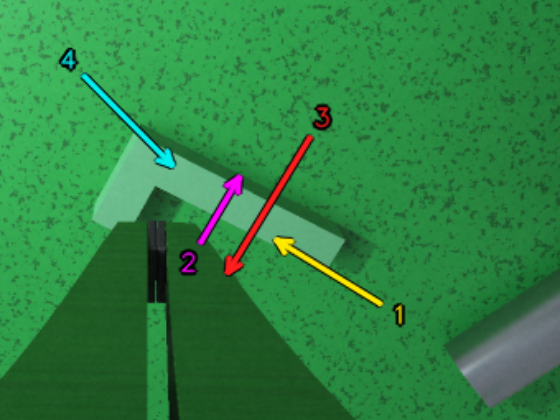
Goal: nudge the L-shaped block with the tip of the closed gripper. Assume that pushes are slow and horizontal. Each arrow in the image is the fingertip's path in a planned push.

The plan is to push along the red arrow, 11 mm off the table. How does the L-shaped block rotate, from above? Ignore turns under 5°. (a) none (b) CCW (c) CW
c
